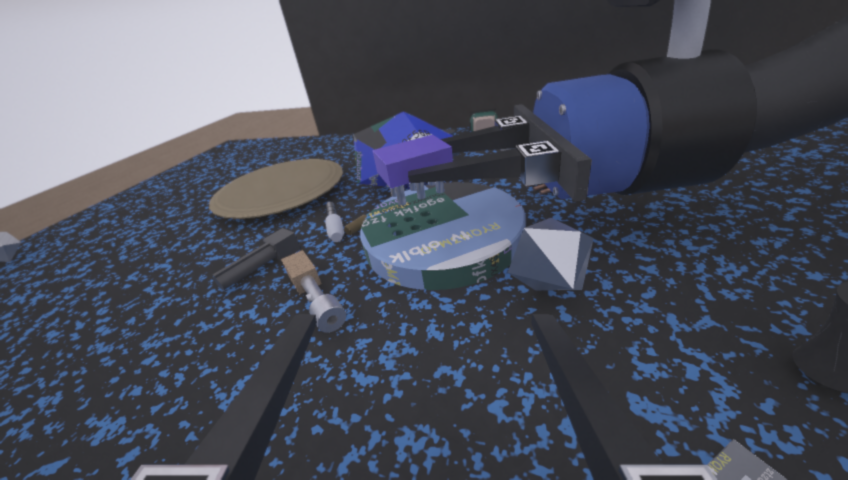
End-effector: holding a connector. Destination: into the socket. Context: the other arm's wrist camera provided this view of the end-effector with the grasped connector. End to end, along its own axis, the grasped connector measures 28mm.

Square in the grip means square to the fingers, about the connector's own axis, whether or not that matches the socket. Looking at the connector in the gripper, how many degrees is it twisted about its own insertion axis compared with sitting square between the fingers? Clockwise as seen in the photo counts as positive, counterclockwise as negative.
-19.9°
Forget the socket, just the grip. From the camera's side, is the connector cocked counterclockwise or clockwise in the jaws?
counterclockwise
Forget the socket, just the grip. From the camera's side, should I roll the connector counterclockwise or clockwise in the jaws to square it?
clockwise
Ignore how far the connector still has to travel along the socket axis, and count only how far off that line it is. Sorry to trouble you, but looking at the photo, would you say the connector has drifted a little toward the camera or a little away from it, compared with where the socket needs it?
toward
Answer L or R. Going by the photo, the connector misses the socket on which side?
R
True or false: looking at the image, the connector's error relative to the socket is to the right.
True
